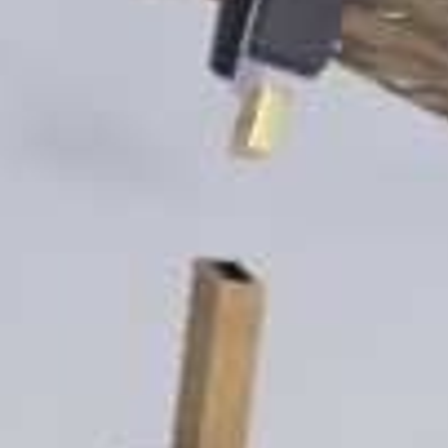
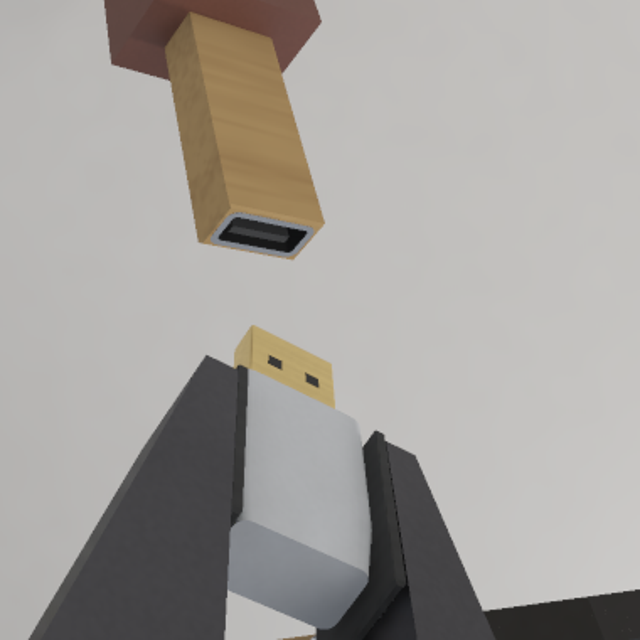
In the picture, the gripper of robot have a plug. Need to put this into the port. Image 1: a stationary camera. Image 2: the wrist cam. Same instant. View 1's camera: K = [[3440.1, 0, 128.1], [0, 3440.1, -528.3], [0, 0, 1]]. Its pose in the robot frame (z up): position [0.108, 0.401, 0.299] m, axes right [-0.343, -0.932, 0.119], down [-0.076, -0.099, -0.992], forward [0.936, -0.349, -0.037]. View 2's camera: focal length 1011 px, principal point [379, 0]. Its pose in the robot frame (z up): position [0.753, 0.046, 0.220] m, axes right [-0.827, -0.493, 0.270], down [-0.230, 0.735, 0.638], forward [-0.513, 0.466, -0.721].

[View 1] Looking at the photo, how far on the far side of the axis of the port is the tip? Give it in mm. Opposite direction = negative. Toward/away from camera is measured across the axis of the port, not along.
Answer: 3.1
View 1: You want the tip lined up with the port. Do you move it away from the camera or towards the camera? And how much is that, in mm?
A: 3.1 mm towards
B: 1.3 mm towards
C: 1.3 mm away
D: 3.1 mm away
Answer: A
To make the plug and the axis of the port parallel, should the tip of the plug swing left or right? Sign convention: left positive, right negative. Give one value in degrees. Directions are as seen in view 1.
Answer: -7
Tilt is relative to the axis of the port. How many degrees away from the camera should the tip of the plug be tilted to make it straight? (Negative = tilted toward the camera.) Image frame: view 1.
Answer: 26°
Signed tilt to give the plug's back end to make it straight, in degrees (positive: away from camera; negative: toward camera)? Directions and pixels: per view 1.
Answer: -26°
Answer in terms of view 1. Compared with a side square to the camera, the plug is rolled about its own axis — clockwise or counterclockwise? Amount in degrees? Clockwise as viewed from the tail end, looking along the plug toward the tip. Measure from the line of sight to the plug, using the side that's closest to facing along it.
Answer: Can't tell exactly from this view: probably between 9° counterclockwise and 41° counterclockwise. I'd look again from closer, or from another side.
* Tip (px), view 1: [248, 154]
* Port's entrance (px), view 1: [229, 270]
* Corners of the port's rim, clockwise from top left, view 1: [206, 260], [233, 261], [253, 281], [226, 280]
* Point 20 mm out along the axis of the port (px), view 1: [242, 164]
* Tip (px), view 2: [283, 356]
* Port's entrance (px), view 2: [263, 235]
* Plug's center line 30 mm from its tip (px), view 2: [285, 542]
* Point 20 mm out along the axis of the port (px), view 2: [291, 358]
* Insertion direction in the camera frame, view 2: [-0.27, -0.64, 0.72]
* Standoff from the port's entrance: 21.1 mm
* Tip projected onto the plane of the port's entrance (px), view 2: [253, 224]
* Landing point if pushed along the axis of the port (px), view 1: [234, 267]
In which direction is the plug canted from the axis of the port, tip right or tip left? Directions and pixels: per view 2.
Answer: Right
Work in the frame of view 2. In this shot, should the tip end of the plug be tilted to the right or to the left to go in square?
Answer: It should be tilted to the left.
